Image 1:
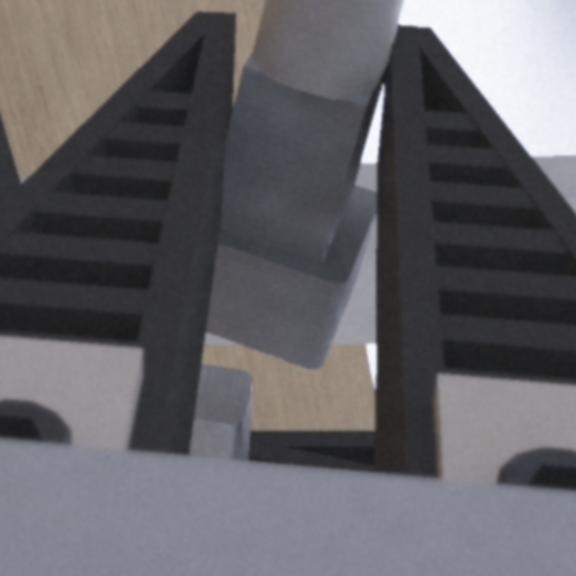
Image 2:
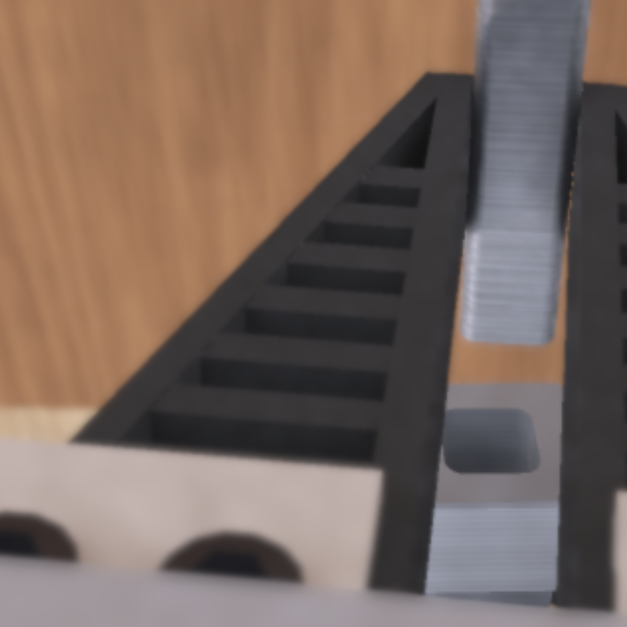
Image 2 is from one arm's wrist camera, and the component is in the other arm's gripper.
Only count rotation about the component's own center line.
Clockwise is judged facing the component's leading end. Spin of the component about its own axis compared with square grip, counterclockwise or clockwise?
Counterclockwise
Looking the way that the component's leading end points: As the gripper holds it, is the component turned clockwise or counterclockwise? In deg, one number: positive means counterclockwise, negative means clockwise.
-12
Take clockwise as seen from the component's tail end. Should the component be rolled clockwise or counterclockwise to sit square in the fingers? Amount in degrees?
Counterclockwise, 12°
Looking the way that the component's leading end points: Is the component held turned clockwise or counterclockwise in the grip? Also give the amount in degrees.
Clockwise, 12°
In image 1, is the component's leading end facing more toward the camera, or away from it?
Away
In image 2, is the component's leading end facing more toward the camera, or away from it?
Toward
